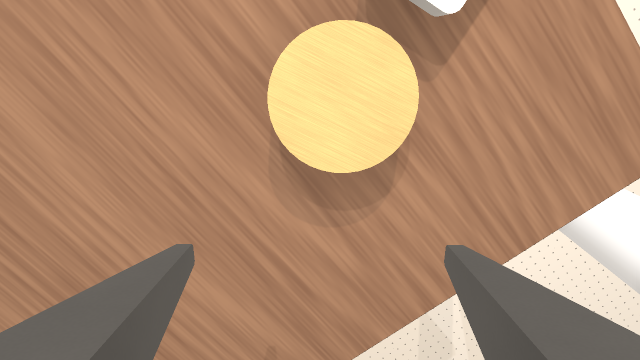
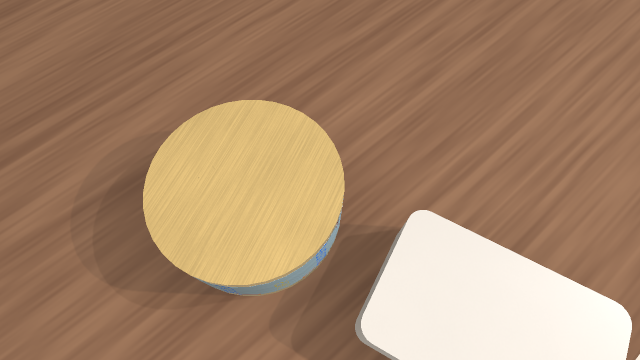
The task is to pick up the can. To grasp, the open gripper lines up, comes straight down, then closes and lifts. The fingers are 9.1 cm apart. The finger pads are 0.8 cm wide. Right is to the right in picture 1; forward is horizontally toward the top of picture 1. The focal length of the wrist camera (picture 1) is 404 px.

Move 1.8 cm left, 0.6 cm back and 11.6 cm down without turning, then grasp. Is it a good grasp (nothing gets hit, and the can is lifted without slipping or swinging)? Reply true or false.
false
